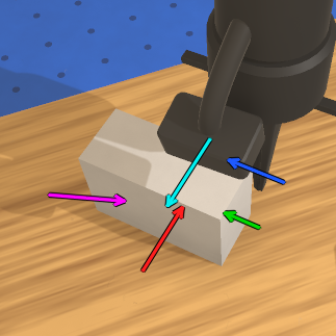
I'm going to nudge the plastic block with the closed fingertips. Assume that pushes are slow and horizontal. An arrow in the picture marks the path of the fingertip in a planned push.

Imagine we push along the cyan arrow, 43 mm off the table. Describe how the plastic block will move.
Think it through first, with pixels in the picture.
The push goes from (209, 139) to (167, 205).
In the picture, it goes mostly down.
The center of mass is at (169, 188). Projected to the push's height, it's at (168, 184).
The push's line passes right of the center of mass.
Pushing down, right of the center of mass, turns it clockwise.
Answer: It slides, and turns clockwise by about 20° (seen from above).
